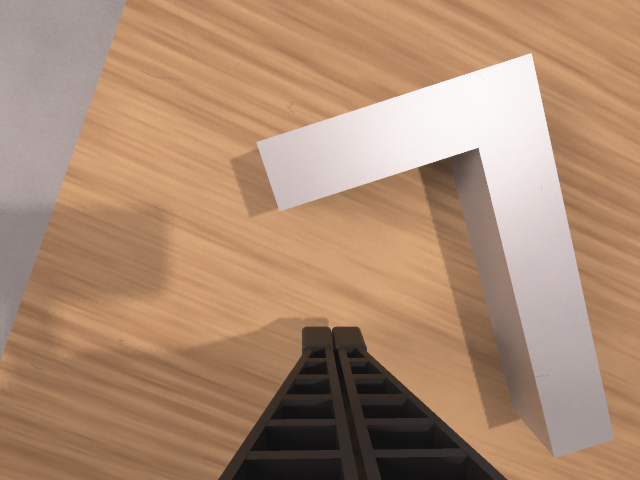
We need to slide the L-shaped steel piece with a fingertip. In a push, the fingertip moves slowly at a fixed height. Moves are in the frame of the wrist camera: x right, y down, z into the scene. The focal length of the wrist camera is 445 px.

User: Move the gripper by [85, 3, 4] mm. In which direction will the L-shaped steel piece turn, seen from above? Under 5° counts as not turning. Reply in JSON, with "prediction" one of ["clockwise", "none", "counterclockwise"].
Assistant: {"prediction": "counterclockwise"}

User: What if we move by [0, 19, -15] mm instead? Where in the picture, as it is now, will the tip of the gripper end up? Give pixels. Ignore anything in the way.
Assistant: [332, 436]
